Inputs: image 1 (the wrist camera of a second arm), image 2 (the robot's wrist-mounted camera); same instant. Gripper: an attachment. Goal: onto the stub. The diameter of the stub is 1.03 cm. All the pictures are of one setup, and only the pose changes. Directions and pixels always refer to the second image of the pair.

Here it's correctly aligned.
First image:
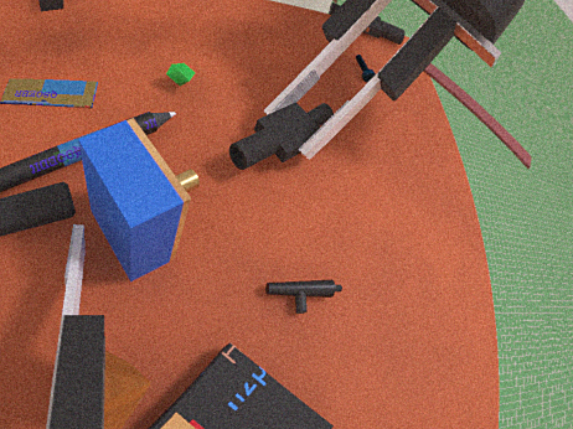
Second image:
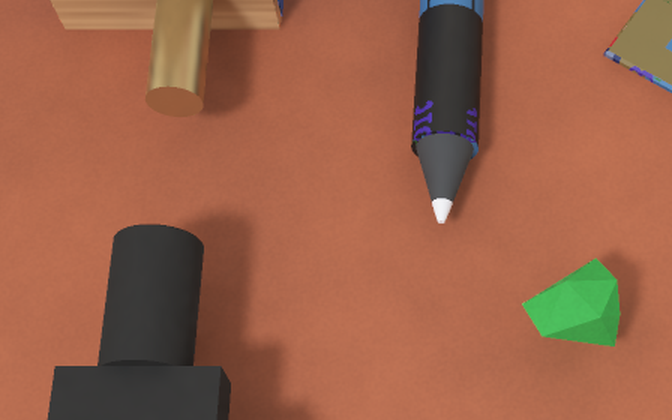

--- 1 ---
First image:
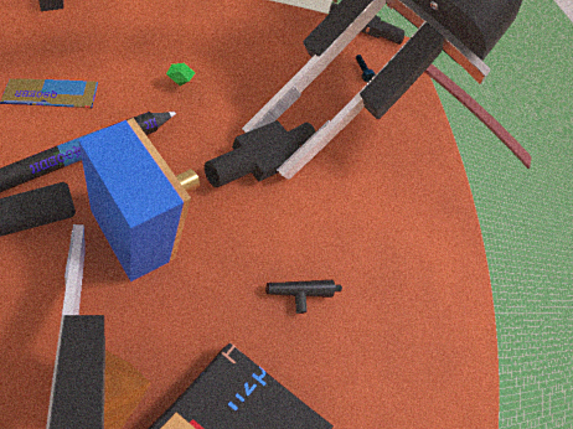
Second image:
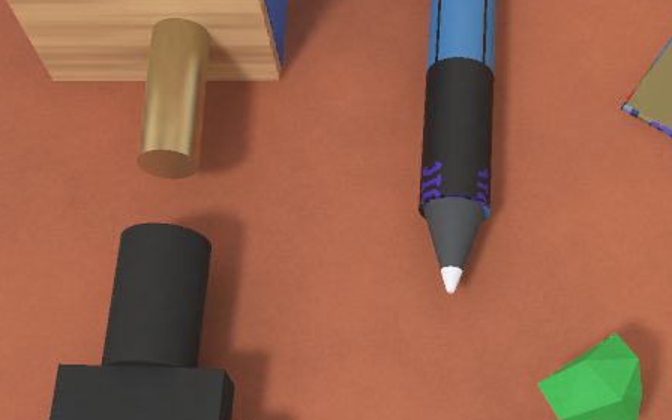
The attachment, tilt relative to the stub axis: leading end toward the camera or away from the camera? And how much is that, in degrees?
2.1° toward
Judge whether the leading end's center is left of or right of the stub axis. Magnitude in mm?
1 mm right
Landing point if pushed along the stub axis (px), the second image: (173, 178)
